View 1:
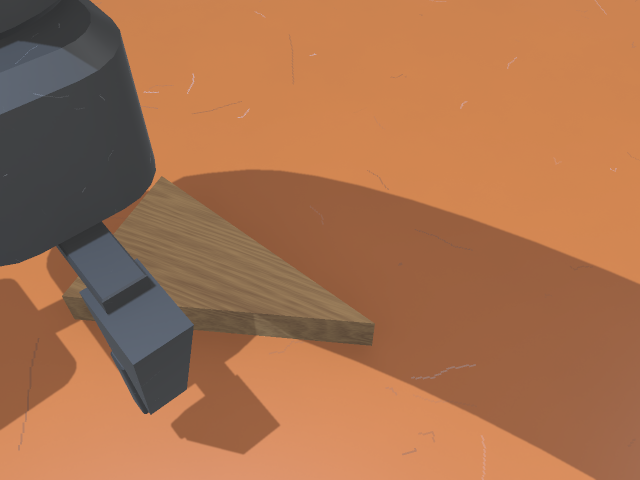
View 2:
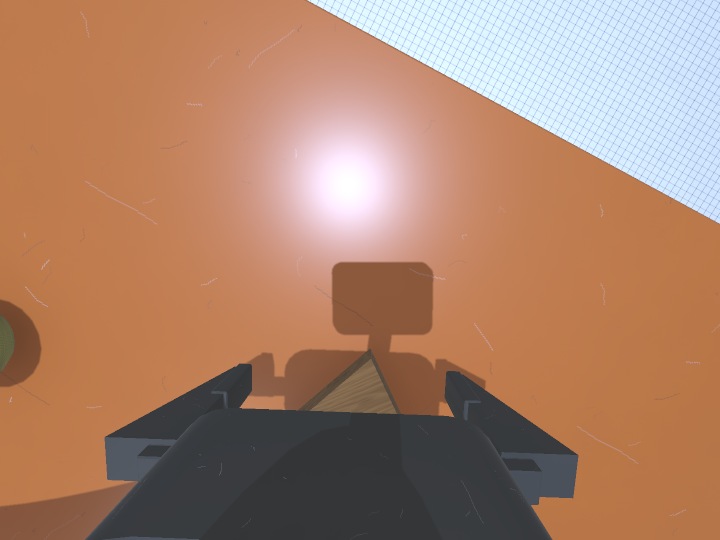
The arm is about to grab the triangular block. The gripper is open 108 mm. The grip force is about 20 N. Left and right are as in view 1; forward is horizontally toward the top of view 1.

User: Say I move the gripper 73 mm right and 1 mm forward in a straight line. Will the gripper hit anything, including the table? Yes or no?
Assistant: No
